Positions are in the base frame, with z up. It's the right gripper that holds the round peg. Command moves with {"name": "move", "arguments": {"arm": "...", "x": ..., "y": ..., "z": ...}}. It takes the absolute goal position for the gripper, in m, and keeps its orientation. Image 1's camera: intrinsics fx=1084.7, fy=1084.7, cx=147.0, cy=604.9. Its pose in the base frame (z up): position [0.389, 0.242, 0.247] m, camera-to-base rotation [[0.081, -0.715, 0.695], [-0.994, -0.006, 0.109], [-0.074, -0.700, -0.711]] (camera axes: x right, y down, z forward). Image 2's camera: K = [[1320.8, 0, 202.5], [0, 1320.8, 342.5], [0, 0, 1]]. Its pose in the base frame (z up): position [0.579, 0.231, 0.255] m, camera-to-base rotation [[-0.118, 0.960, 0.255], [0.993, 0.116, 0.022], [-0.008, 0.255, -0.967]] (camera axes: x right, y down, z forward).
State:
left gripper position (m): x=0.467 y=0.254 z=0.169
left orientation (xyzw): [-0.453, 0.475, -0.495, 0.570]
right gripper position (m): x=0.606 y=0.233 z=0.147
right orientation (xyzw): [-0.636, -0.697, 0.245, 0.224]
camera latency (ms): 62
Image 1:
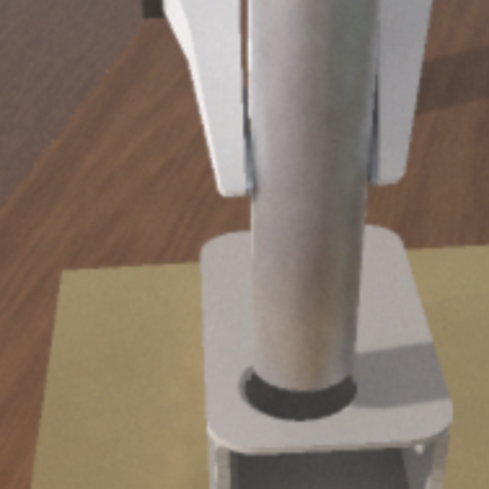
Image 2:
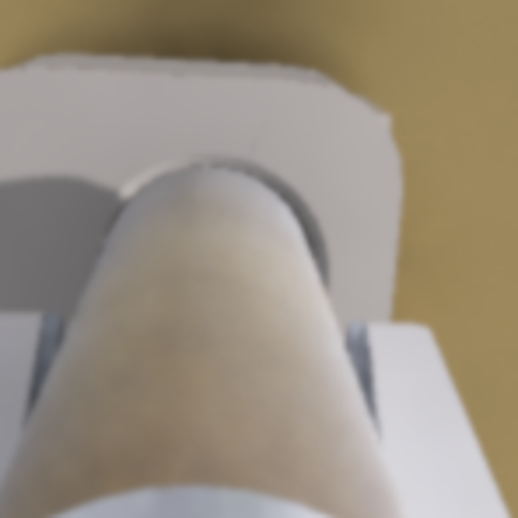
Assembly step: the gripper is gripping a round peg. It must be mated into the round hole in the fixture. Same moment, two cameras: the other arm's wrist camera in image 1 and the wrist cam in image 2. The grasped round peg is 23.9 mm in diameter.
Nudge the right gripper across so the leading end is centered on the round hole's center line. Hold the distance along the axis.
{"name": "move", "arguments": {"arm": "right", "x": 0.609, "y": 0.233, "z": 0.147}}
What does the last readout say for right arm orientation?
[-0.636, -0.697, 0.245, 0.224]
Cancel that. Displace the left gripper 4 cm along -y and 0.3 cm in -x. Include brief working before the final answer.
Now at x=0.467 y=0.254 z=0.169
Move by x=-0.003 y=-0.040 z=0.000
x: 0.467 - 0.003 = 0.464
y: 0.254 - 0.040 = 0.214
z: 0.169 + 0.000 = 0.169
So: {"name": "move", "arguments": {"arm": "left", "x": 0.464, "y": 0.214, "z": 0.169}}
